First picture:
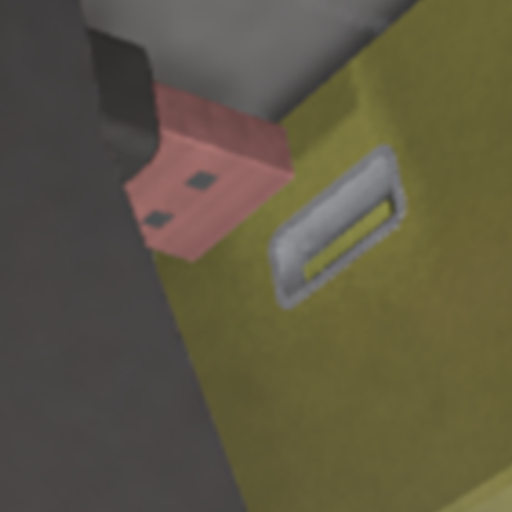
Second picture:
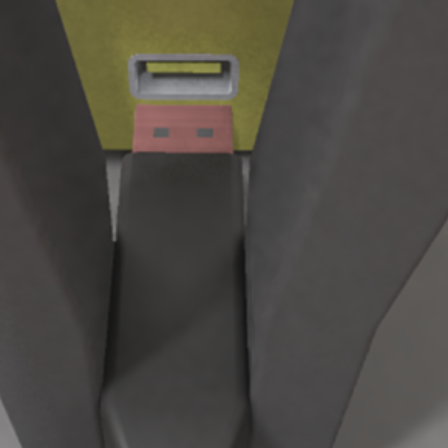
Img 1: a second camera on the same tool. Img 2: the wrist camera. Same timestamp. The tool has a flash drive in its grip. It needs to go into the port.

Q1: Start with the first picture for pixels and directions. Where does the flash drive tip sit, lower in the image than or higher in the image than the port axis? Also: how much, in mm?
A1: 0 mm
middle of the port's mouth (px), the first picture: [334, 228]
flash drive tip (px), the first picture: [240, 195]
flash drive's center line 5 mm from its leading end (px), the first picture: [183, 176]
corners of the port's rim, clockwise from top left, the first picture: [275, 241], [385, 153], [398, 213], [286, 301]
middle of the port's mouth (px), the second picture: [183, 77]
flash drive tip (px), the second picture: [184, 118]
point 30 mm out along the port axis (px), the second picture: [179, 237]
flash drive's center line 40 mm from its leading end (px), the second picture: [177, 367]
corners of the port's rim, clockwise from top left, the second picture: [134, 59], [232, 60], [231, 94], [136, 93]
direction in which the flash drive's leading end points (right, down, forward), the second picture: [0.00, -0.79, 0.61]
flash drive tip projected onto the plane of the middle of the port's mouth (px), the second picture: [185, 78]
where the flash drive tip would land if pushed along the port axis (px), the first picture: [332, 226]
